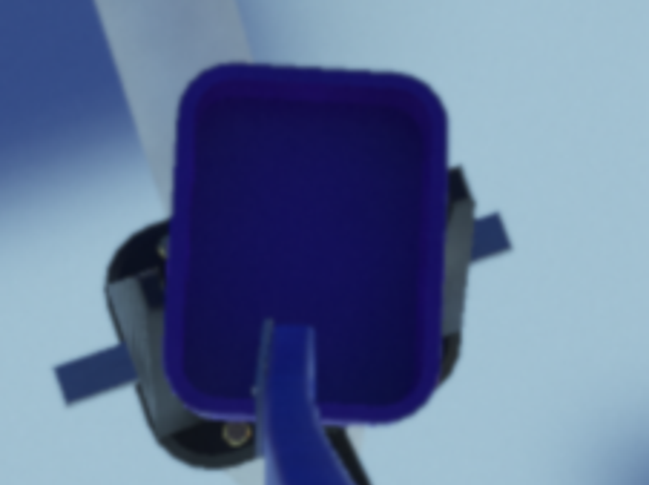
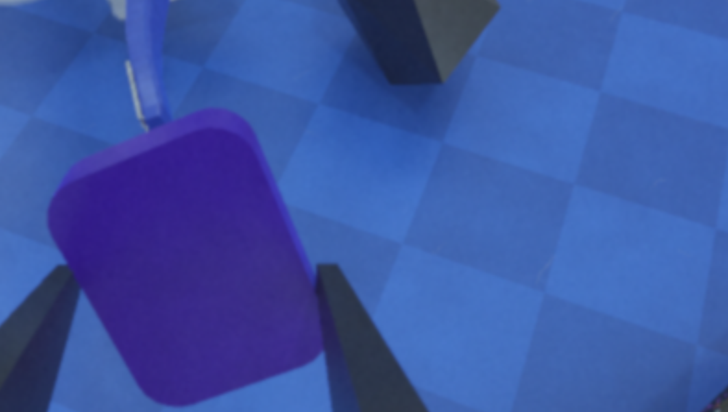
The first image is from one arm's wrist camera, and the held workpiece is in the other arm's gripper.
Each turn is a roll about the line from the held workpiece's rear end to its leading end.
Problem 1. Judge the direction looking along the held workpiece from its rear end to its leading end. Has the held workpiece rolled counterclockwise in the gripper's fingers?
Yes
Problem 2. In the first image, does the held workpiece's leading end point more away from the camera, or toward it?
Toward
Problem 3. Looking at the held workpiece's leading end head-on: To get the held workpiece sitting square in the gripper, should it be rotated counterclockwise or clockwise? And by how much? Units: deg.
Counterclockwise, 22 degrees
